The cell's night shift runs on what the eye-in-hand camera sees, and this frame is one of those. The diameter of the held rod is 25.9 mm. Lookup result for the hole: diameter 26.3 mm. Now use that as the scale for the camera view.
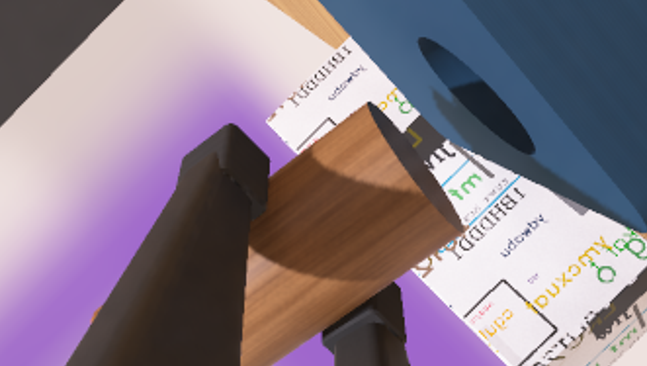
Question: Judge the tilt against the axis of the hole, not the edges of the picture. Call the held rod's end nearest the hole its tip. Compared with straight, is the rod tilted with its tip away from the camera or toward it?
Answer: It's tilted with its tip toward the camera.
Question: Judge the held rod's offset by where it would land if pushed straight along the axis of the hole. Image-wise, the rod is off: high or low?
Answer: Low
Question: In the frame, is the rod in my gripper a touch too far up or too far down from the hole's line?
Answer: down
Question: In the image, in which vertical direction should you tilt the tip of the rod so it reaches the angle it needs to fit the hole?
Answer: Up
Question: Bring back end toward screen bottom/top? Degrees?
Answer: Toward screen bottom, 8°
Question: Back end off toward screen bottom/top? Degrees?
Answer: Toward screen top, 8°
